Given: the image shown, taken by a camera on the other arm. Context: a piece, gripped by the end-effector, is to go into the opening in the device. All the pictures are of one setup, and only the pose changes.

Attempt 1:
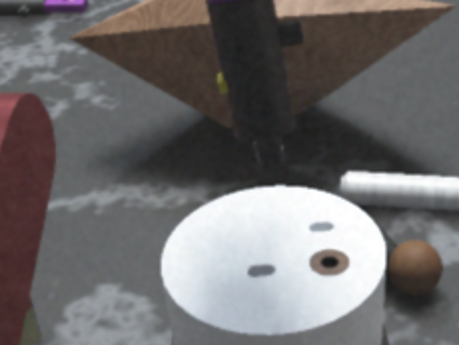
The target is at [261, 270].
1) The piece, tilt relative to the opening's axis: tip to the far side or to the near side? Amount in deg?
6° to the near side

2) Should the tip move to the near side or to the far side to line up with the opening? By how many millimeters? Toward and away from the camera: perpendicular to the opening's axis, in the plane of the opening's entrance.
1.9 mm to the far side

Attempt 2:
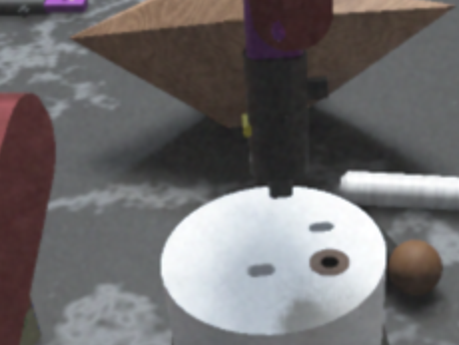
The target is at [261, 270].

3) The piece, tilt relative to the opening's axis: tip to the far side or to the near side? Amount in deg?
1° to the far side

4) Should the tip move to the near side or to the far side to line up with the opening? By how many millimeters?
2.4 mm to the near side

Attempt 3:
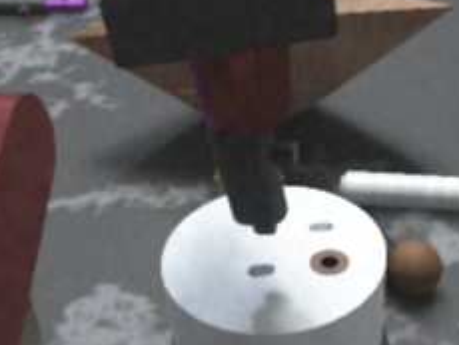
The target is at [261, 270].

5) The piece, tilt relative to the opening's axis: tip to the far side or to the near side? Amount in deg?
13° to the far side

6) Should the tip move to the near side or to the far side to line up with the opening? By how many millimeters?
0.1 mm to the near side

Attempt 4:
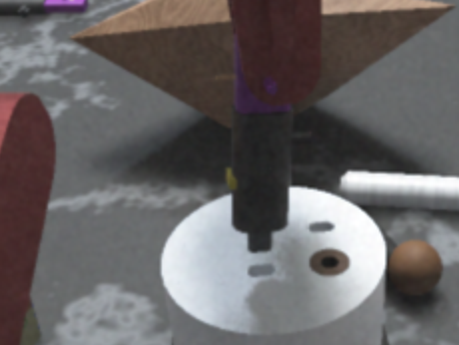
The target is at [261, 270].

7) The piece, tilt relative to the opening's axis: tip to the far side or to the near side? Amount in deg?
5° to the near side

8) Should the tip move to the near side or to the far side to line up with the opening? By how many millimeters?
0.0 mm

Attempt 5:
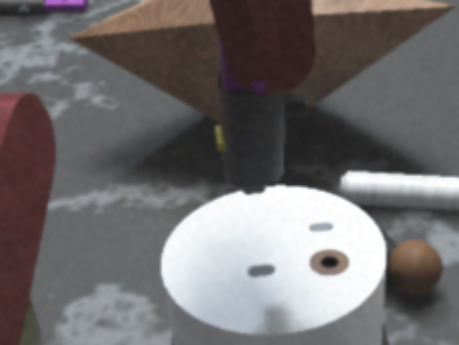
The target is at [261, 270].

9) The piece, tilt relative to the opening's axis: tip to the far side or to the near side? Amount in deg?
18° to the far side

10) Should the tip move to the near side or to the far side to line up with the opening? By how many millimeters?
2.7 mm to the near side

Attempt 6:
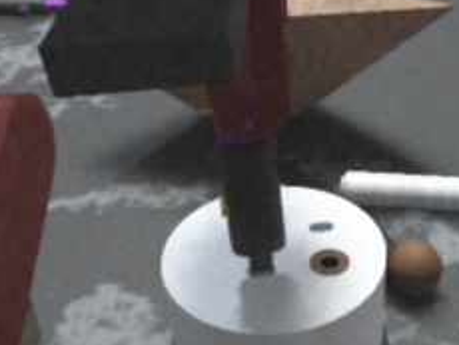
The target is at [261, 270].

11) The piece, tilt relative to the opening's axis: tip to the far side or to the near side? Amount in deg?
2° to the near side

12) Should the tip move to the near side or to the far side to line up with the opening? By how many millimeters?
0.1 mm to the far side

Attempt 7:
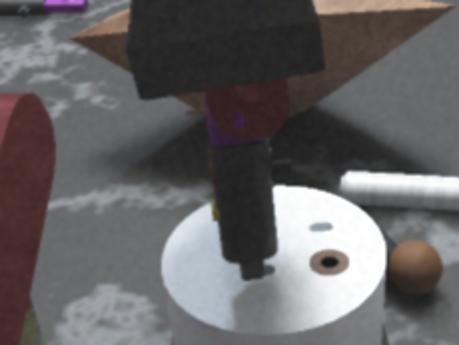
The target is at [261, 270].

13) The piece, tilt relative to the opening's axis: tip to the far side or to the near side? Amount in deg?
5° to the near side

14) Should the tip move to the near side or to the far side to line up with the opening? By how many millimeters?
3.9 mm to the far side
